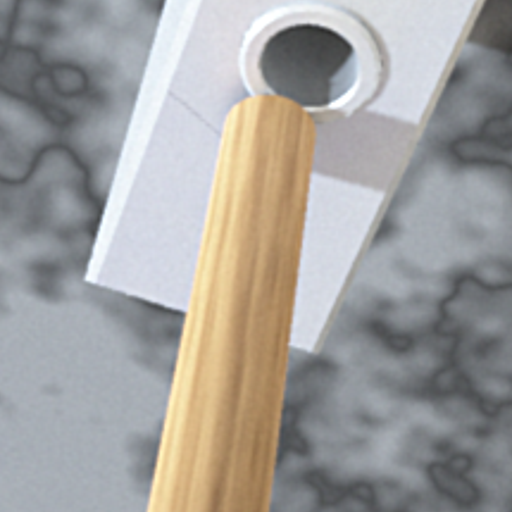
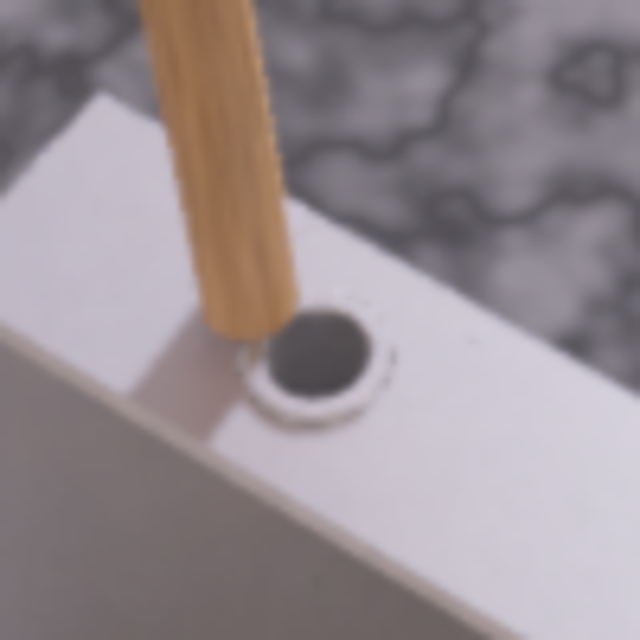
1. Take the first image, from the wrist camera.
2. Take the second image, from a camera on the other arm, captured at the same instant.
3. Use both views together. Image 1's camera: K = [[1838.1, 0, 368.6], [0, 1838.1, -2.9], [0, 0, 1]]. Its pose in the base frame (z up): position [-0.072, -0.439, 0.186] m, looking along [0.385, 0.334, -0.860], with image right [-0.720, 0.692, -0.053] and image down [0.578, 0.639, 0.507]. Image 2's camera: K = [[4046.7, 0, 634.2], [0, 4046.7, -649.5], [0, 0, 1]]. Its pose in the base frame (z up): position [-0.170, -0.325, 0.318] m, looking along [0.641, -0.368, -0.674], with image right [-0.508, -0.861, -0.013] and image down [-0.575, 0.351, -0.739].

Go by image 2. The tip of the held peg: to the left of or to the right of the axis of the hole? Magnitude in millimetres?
left, 4.4 mm
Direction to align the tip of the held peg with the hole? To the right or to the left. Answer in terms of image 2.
right
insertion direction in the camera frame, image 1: [0.05, -0.51, 0.86]
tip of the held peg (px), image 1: [270, 132]
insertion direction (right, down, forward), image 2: [0.01, 0.74, 0.67]
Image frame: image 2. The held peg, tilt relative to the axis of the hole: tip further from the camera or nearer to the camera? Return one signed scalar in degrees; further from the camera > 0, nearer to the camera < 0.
-1
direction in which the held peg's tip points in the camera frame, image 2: [0.04, 0.74, 0.67]
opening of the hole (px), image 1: [309, 67]
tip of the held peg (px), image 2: [250, 297]
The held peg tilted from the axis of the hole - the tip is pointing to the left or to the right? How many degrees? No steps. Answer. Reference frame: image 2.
right, 2°
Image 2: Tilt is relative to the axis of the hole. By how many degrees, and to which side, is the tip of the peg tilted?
2° to the right
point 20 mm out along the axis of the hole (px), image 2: [298, 190]
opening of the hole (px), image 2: [317, 352]
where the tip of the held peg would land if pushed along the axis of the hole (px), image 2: [250, 299]
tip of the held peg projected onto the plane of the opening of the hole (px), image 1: [270, 130]
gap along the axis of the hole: 0.3 mm
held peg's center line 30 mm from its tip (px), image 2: [203, 46]
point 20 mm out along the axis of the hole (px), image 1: [286, 220]
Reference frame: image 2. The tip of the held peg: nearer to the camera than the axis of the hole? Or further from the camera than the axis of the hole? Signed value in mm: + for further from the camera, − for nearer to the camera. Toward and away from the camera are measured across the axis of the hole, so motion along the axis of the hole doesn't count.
5.5
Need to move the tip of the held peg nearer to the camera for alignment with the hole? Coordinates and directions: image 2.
yes
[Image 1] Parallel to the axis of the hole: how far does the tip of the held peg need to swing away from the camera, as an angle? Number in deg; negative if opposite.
2
